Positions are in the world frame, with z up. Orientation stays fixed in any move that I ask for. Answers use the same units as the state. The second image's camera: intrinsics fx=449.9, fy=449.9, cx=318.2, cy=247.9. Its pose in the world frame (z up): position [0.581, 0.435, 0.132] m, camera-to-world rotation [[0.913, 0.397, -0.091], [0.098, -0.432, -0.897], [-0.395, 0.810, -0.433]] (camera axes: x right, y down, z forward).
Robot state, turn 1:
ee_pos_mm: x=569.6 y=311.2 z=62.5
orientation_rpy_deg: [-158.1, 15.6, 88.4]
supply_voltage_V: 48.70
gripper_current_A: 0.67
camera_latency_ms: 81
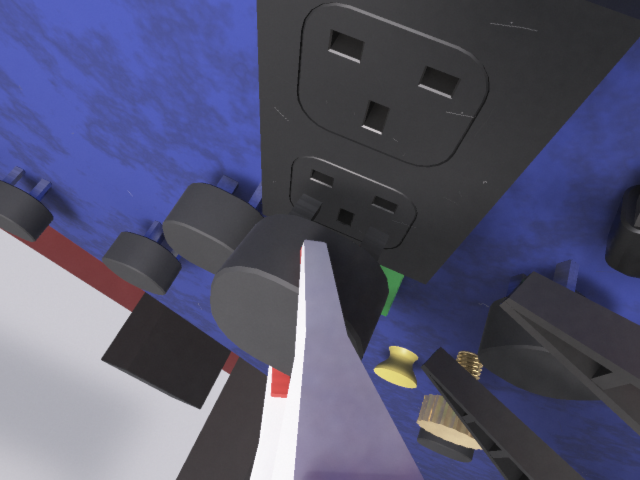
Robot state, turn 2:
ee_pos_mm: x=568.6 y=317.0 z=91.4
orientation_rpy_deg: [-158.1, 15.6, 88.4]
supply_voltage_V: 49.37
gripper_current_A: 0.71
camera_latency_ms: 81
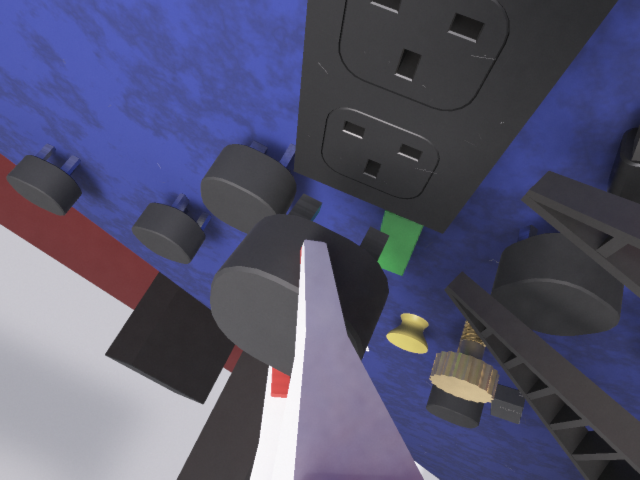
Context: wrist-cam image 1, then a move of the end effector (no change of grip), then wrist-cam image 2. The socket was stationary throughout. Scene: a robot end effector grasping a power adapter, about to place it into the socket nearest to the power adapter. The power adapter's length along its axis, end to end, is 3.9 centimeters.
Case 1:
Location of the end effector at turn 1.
x=569.6 y=311.2 z=62.5
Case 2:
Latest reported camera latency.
81 ms
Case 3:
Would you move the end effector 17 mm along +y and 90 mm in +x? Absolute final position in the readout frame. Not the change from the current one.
x=658.6 y=334.0 z=91.4
